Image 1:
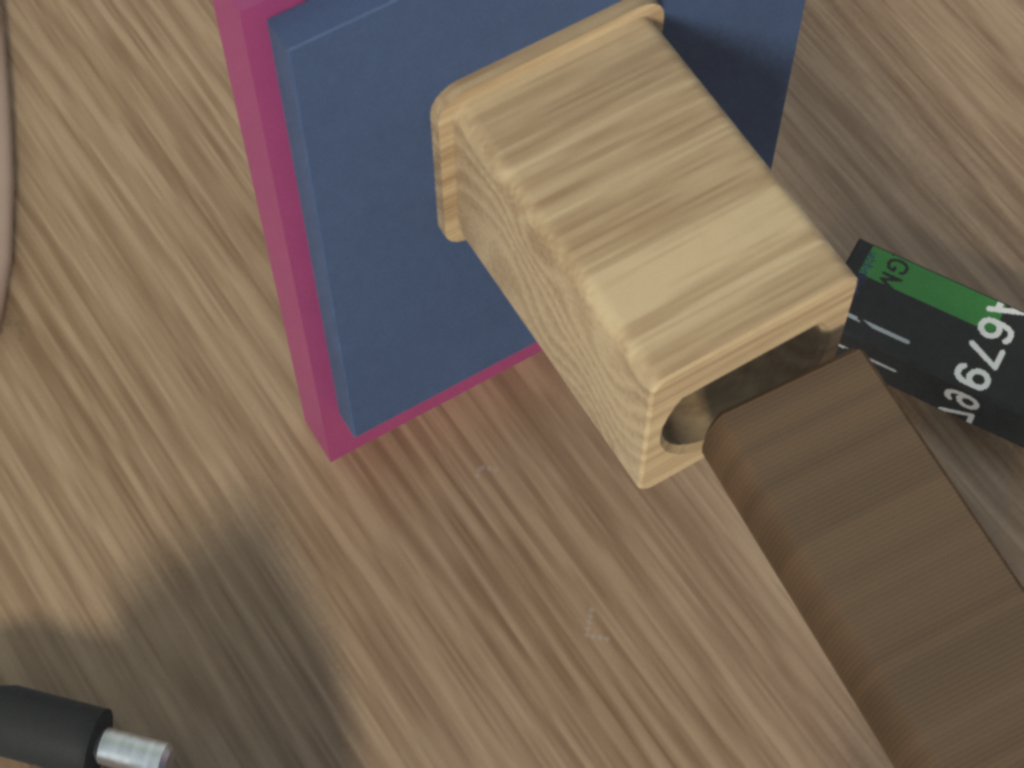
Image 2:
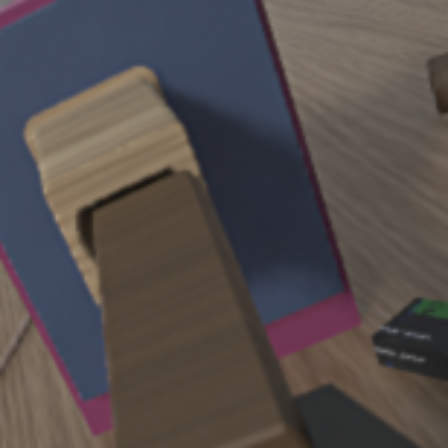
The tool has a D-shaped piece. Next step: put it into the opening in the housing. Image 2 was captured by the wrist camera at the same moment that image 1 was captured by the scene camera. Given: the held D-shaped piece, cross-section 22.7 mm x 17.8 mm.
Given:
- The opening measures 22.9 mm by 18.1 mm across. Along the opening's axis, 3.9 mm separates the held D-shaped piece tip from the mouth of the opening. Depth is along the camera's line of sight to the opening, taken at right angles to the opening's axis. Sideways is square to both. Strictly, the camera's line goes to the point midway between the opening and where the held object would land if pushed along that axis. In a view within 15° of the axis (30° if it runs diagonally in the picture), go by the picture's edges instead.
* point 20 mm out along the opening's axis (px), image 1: x=843, y=519
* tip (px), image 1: x=782, y=401
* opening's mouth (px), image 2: x=138, y=220

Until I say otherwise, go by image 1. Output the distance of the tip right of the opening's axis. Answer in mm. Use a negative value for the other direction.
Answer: 3

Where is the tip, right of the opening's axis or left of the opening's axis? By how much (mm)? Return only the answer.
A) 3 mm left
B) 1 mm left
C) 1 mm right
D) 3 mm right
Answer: D

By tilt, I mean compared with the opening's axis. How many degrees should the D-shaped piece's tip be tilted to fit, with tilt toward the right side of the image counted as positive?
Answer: -4°
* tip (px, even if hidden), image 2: x=152, y=218
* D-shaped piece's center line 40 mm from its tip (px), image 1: x=966, y=688
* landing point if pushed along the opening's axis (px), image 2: x=149, y=211
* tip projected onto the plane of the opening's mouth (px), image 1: x=763, y=377
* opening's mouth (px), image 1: x=745, y=389

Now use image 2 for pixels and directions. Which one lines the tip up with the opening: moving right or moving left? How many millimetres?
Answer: left, 3 mm

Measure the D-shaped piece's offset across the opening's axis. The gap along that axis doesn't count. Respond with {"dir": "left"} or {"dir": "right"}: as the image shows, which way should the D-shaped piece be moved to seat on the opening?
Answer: {"dir": "left"}

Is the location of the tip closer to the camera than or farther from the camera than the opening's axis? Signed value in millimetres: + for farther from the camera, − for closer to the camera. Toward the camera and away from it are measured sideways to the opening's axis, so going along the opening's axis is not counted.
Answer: -1

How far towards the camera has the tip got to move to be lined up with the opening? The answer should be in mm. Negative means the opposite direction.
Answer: -1
